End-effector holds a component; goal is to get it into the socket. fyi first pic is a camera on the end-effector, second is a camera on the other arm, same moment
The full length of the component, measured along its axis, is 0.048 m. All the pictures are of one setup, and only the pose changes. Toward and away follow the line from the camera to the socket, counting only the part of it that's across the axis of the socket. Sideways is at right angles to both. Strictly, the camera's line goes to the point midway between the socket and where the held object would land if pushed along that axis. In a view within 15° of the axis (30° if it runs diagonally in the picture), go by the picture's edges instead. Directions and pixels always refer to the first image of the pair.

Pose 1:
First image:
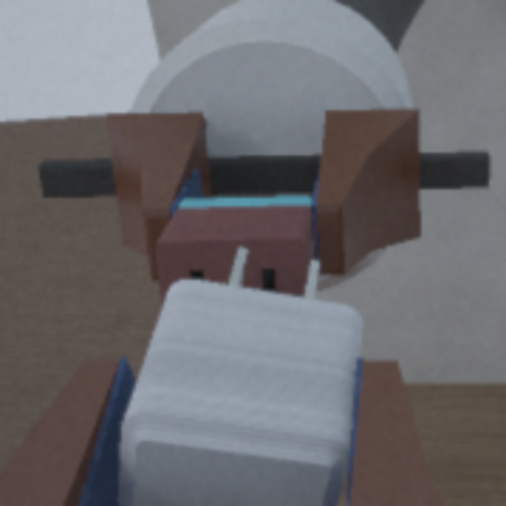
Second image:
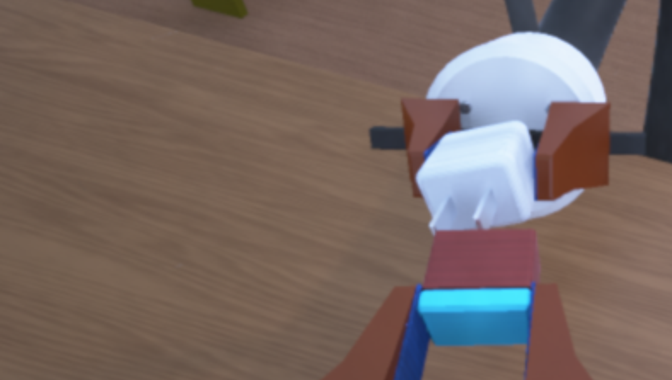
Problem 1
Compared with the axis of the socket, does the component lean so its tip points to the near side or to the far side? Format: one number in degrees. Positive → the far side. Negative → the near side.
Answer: -18
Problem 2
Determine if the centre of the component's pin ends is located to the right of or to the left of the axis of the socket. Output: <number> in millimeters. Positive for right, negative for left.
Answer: 6
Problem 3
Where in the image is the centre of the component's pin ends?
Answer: (277, 266)
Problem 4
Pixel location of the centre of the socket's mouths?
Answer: (233, 287)

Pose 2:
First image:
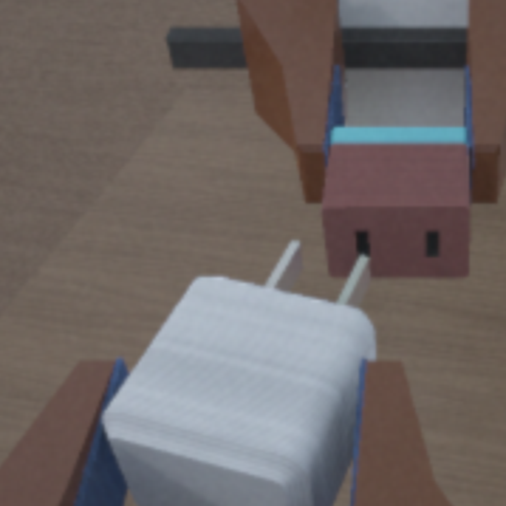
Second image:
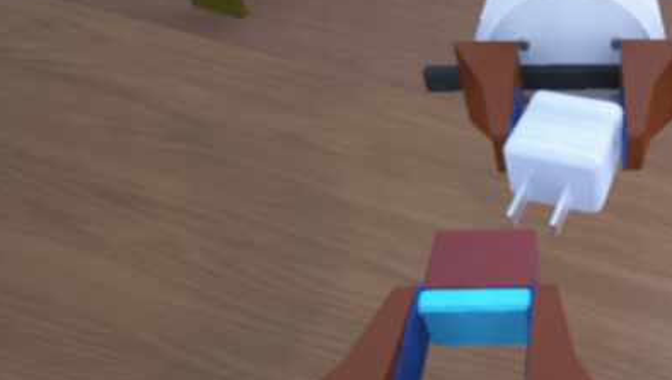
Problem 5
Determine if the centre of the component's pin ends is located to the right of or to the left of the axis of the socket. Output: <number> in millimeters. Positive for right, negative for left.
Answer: -11
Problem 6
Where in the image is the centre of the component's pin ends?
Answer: (332, 260)
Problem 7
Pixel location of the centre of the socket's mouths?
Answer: (397, 244)

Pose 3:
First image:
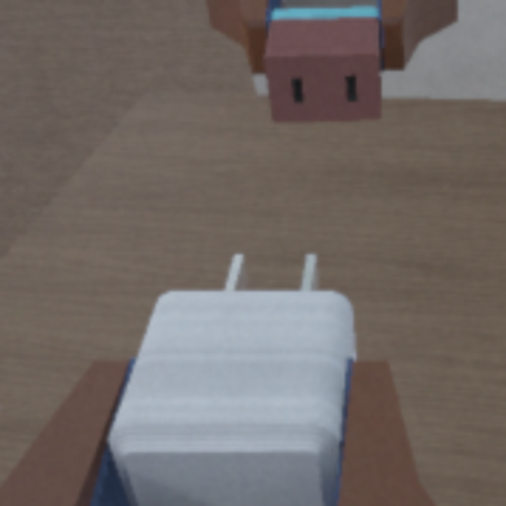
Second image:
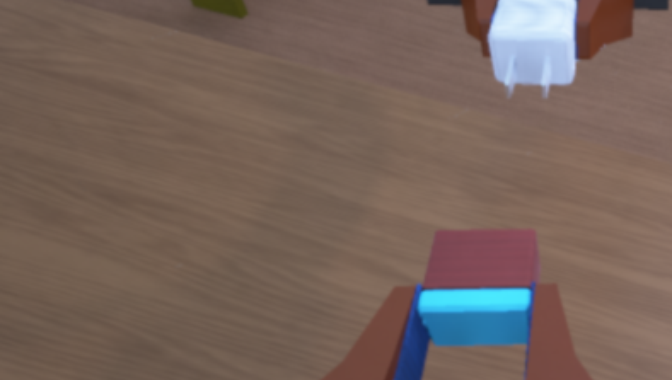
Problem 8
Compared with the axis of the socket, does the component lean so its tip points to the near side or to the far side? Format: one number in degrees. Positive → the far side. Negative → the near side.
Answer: 2
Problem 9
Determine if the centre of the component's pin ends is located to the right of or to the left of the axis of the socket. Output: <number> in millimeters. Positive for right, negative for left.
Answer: -6
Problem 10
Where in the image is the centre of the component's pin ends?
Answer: (277, 266)
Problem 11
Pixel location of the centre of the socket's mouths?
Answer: (324, 89)

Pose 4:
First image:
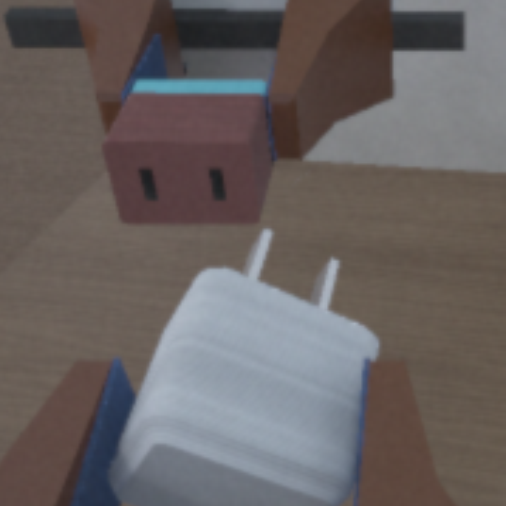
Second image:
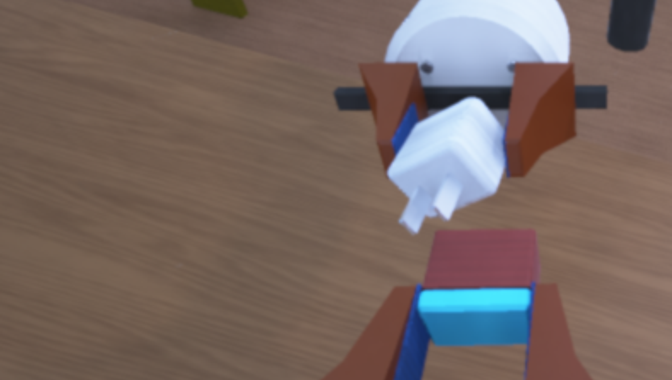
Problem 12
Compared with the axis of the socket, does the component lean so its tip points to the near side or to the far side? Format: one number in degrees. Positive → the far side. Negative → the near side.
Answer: -8
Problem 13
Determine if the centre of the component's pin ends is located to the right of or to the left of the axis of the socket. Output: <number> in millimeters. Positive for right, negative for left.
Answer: 22
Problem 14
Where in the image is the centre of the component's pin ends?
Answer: (295, 253)
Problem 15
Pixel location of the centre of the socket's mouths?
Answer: (183, 184)

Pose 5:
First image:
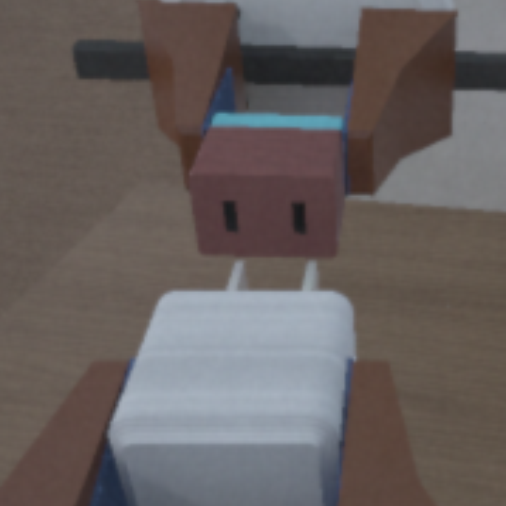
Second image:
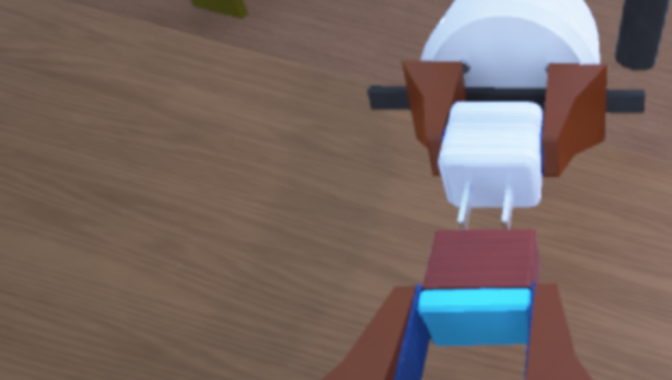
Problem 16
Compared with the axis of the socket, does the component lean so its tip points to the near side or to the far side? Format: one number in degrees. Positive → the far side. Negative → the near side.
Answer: 0
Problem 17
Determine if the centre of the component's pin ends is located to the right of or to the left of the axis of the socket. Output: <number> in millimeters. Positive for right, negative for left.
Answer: 5
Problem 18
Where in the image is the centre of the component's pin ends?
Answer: (278, 273)
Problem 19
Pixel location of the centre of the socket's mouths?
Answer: (264, 217)
